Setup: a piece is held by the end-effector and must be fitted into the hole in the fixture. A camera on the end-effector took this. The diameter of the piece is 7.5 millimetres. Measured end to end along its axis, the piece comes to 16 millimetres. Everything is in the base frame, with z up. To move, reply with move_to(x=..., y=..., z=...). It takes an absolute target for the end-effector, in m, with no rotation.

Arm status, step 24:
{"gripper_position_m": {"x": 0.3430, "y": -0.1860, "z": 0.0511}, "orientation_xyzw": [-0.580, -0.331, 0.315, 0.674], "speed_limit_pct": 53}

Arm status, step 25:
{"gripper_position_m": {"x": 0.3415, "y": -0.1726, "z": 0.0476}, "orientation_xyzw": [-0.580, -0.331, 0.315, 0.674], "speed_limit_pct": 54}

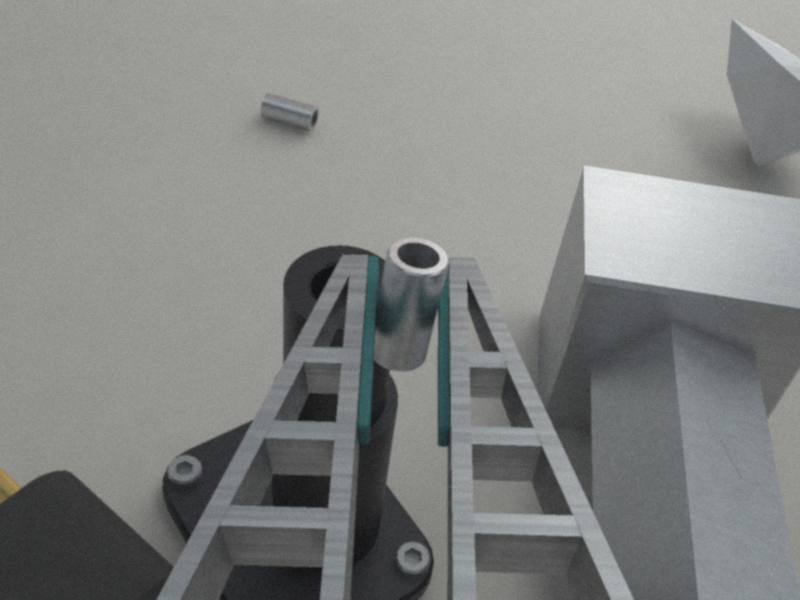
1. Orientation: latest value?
[-0.580, -0.331, 0.315, 0.674]
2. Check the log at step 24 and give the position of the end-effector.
{"x": 0.3430, "y": -0.1860, "z": 0.0511}
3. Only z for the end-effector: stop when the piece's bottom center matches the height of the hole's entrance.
move_to(x=0.3415, y=-0.1726, z=0.0443)
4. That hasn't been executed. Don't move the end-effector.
move_to(x=0.3415, y=-0.1726, z=0.0476)
